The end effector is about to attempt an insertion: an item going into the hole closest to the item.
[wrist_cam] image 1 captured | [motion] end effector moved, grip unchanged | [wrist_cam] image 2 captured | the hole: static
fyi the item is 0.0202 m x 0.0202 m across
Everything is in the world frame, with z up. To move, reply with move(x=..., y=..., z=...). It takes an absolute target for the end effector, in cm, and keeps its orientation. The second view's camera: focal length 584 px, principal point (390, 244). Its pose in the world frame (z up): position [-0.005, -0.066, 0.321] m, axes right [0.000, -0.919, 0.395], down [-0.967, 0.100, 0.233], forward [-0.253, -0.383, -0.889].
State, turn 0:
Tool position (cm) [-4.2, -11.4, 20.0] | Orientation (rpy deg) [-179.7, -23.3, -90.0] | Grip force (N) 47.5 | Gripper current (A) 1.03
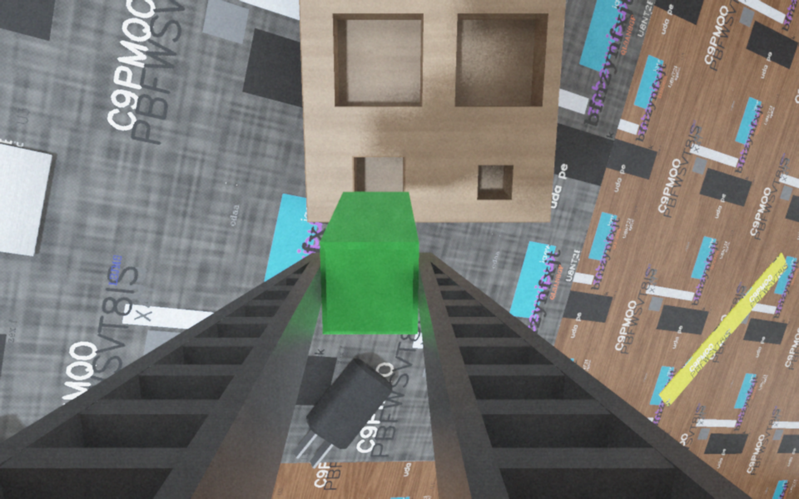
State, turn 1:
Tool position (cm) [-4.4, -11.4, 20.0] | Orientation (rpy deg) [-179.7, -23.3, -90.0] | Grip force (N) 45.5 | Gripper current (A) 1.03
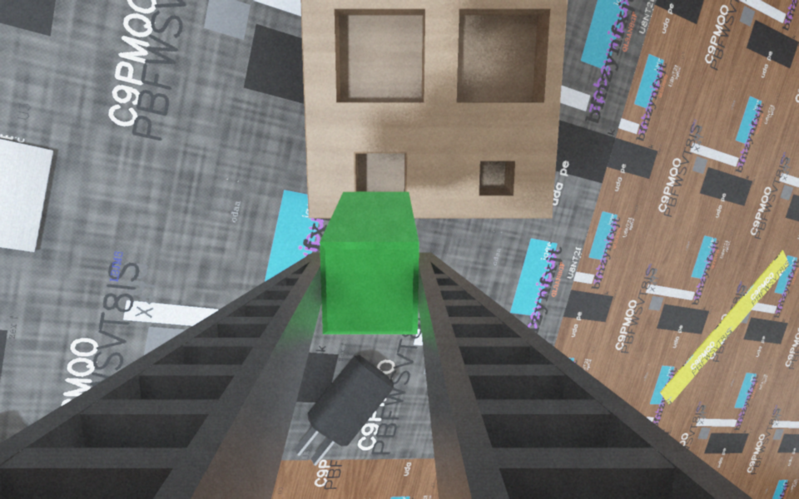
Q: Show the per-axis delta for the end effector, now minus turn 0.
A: [-0.2, 0.0, 0.0]

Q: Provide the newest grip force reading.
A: 45.5 N

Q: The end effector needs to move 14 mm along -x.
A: move(x=-5.8, y=-11.4, z=20.0)
